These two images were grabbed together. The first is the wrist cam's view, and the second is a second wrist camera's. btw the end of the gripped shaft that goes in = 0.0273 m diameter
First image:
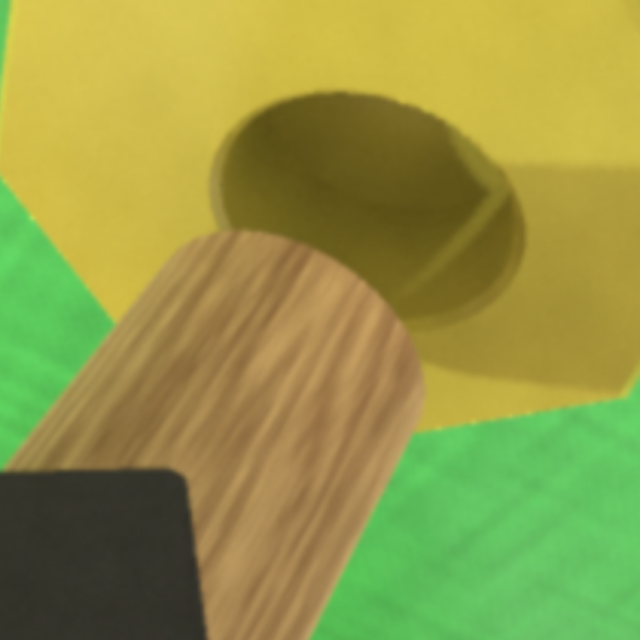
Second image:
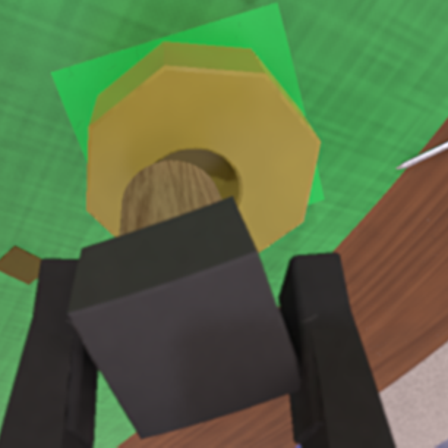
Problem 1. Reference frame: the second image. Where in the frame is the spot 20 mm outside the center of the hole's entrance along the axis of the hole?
(196, 230)

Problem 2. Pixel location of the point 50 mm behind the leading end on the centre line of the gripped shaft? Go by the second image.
(186, 305)

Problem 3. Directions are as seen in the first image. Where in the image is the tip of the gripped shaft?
(282, 350)

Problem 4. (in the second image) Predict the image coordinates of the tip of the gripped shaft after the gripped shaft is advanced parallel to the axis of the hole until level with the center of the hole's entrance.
(170, 183)

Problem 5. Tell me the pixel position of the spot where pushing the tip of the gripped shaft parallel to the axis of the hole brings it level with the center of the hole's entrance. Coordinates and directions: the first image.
(314, 255)

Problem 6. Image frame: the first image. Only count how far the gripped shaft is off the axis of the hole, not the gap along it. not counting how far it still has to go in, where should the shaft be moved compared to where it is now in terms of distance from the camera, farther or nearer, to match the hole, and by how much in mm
nearer, 7.0 mm

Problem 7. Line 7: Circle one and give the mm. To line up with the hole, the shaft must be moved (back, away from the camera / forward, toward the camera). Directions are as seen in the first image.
Forward, toward the camera, 7.0 mm

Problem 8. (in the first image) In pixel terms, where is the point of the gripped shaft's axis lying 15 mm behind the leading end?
(213, 457)

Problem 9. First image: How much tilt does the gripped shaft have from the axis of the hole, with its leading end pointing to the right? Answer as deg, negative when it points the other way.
+10

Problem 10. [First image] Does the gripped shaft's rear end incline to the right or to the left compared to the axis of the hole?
left

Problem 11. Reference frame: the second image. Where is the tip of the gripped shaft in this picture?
(171, 207)

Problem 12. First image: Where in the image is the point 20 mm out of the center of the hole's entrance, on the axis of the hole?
(313, 363)

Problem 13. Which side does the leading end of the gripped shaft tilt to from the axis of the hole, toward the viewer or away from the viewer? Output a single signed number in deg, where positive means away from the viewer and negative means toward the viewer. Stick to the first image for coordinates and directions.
+1

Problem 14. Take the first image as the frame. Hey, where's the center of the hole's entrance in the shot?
(360, 217)

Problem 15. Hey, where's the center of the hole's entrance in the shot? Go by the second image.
(192, 192)

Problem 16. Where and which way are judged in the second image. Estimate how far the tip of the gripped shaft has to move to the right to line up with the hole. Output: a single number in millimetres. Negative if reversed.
+6.4

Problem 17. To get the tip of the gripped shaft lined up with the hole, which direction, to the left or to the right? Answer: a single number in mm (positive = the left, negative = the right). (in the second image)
-6.4
